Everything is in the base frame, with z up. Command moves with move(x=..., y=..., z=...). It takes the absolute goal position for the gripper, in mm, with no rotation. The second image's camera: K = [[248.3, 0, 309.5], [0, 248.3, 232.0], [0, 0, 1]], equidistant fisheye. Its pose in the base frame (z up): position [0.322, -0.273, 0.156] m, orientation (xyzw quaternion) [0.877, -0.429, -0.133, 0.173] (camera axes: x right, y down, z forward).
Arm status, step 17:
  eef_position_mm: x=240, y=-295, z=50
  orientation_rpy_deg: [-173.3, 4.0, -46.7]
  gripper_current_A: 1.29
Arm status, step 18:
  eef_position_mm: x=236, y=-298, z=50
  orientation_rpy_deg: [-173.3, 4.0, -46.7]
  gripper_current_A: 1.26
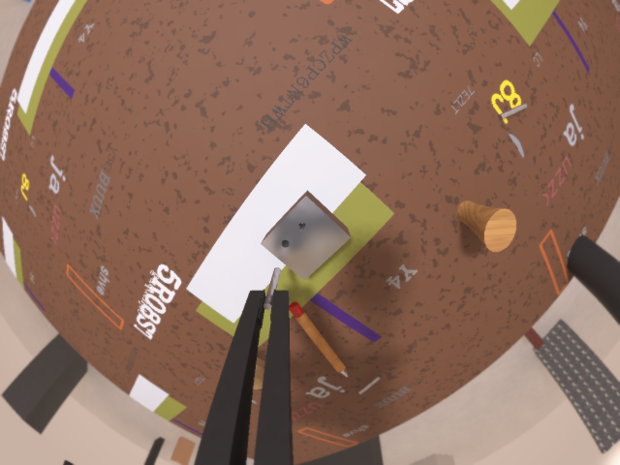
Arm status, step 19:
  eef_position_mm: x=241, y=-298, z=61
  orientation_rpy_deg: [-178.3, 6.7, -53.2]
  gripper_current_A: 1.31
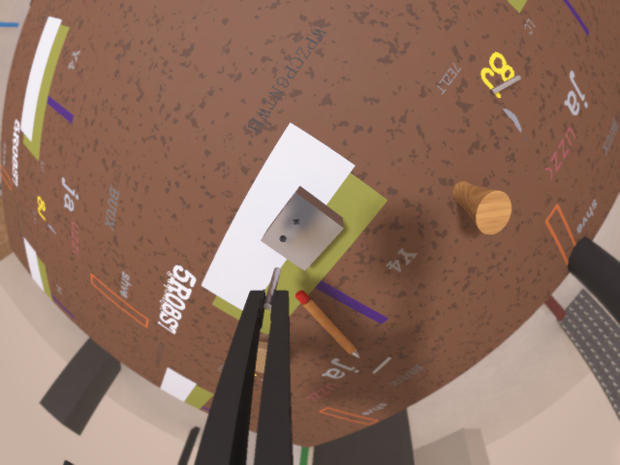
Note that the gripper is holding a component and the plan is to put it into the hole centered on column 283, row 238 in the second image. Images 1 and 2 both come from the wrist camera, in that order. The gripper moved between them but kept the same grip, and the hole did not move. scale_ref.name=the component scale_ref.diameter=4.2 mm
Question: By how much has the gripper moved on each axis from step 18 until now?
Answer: x=5, y=0, z=11
